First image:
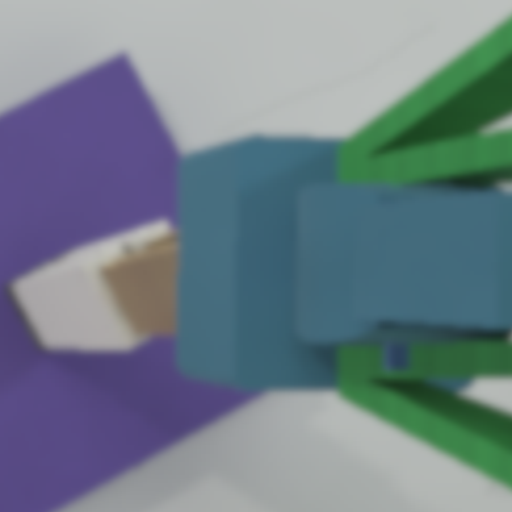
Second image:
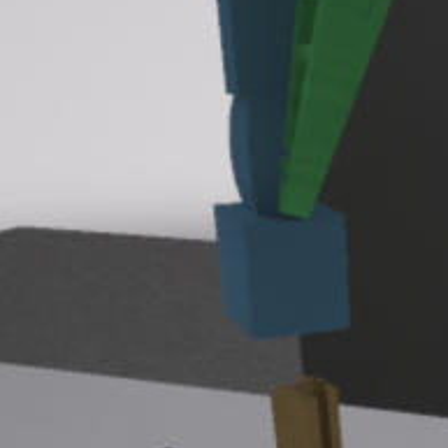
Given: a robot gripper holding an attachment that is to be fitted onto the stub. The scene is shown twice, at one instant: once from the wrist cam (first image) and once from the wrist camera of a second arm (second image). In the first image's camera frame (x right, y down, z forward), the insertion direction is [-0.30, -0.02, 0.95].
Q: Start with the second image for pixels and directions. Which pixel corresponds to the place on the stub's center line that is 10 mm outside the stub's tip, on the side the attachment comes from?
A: (297, 331)
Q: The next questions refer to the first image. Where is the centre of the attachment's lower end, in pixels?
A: (287, 266)
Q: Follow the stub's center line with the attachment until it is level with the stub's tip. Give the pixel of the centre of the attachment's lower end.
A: (251, 272)
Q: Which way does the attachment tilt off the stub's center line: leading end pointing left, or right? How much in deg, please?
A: Left, 1°
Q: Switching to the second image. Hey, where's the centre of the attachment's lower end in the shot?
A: (286, 320)
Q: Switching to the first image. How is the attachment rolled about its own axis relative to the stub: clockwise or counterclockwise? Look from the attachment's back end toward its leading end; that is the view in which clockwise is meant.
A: Clockwise
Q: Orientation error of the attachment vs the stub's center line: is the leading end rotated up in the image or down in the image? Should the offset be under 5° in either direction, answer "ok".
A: ok
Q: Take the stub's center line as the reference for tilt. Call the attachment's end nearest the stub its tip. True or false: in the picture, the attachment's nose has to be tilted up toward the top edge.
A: False
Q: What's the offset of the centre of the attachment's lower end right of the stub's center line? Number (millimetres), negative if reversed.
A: -2.1
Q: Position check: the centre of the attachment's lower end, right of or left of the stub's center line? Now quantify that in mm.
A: Left, 2.1 mm
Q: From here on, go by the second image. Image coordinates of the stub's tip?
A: (302, 382)
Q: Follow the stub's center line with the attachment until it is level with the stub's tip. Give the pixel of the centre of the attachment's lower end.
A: (293, 386)
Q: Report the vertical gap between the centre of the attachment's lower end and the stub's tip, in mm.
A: 12.7 mm
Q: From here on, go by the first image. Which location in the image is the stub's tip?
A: (275, 262)
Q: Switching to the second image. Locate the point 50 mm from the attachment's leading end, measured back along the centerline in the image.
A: (262, 13)
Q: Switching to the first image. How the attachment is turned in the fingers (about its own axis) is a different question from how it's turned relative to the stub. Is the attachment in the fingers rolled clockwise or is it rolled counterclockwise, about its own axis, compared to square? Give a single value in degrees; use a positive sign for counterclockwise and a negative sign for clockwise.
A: 0
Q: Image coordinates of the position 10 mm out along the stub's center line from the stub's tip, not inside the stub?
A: (304, 257)
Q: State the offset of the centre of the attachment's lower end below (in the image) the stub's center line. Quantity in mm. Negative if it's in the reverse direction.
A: 0.9
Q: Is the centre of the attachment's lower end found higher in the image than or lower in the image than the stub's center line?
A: Lower
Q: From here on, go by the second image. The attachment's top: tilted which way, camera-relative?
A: Toward the camera.
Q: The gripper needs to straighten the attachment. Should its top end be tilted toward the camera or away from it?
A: away
